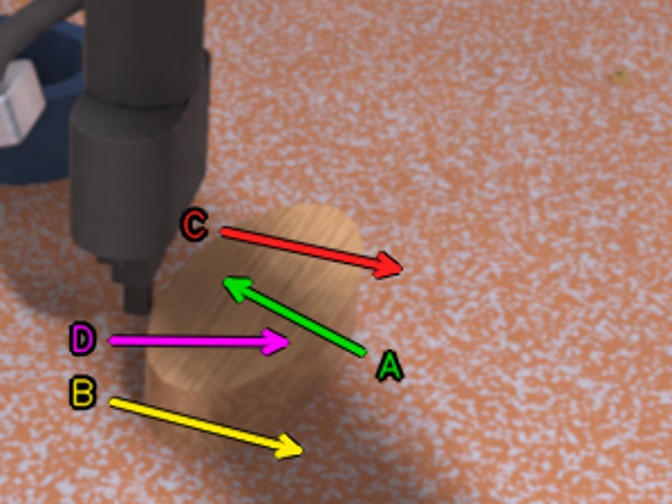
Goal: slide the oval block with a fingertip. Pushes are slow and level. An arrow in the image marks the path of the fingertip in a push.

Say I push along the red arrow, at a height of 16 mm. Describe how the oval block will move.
It slides, and turns clockwise by about 30° (seen from above).
